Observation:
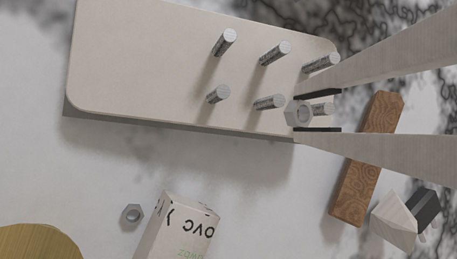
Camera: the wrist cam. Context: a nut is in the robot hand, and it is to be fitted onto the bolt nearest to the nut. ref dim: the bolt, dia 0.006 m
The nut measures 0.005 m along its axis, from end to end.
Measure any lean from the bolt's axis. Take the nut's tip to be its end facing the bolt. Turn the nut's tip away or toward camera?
away
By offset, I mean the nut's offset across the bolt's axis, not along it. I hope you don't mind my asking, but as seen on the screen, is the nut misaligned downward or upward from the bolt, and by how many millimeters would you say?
Downward, 6 mm
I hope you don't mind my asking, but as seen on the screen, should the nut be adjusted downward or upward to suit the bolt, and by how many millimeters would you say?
Upward, 6 mm
